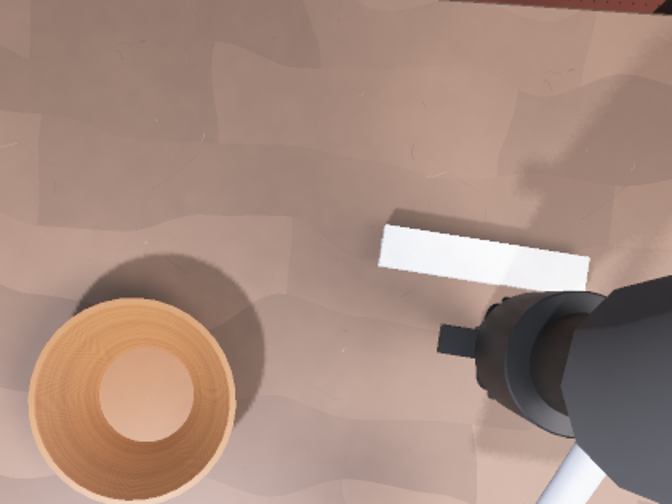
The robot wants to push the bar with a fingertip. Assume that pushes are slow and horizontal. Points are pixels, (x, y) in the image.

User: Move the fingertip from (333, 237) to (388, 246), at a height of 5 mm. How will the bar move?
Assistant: It slides along with almost no turn.
